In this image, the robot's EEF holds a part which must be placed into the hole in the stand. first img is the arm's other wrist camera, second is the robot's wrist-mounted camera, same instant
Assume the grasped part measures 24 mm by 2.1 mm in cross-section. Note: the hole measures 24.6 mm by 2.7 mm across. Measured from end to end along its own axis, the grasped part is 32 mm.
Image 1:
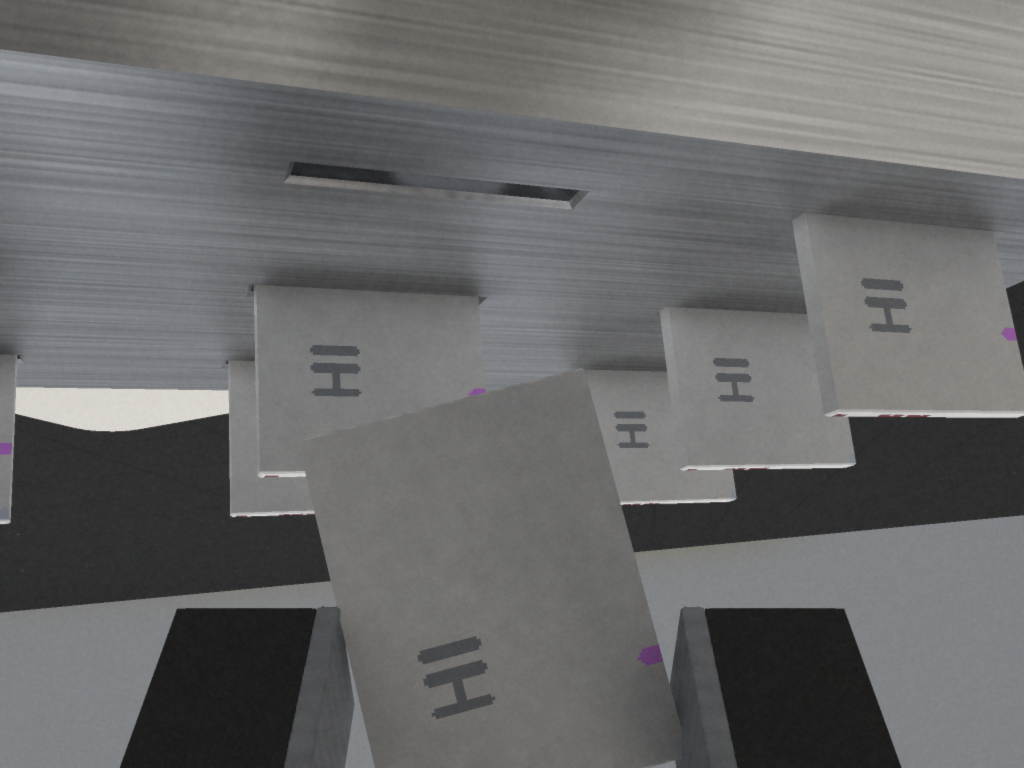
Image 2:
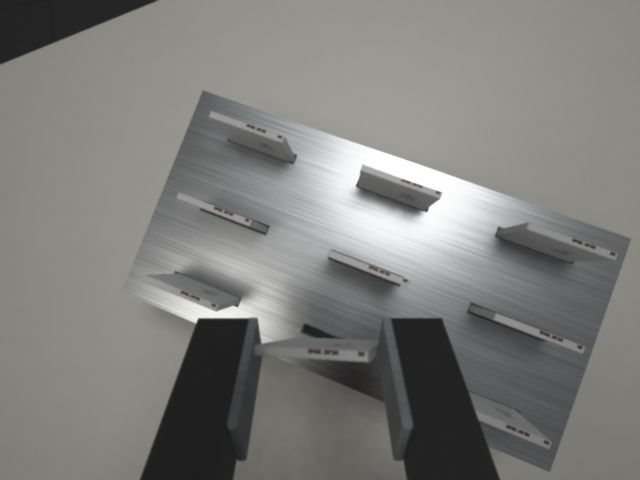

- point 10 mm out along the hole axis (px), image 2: (336, 349)
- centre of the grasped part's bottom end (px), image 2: (339, 342)
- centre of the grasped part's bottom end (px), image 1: (442, 404)
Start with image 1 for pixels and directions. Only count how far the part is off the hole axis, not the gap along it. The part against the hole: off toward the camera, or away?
away
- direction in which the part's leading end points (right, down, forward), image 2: [0.25, 0.20, 0.95]
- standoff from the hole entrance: 17.7 mm
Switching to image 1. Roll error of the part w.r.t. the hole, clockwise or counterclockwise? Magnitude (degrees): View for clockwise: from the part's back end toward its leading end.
counterclockwise, 21°
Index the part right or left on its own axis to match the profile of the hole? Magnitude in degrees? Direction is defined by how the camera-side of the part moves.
right, 21°
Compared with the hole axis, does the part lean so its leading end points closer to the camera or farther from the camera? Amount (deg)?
closer, 7°
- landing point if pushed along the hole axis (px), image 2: (341, 331)
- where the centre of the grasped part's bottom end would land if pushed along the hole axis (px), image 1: (428, 207)
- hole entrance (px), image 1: (442, 187)
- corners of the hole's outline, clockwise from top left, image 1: (295, 165), (582, 193), (569, 206), (290, 180)
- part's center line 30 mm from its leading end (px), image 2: (310, 352)
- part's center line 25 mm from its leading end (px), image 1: (518, 706)
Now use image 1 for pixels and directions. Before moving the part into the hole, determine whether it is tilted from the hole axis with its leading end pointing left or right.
left
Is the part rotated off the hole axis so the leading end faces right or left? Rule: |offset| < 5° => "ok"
left
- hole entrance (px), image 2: (337, 342)
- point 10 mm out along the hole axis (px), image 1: (450, 300)
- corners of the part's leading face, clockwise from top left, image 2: (299, 337), (382, 340), (383, 348), (299, 344)
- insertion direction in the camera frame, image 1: [-0.08, -0.97, 0.25]
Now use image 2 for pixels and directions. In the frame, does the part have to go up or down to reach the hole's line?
It has to go down in the frame.
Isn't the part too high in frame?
Yes
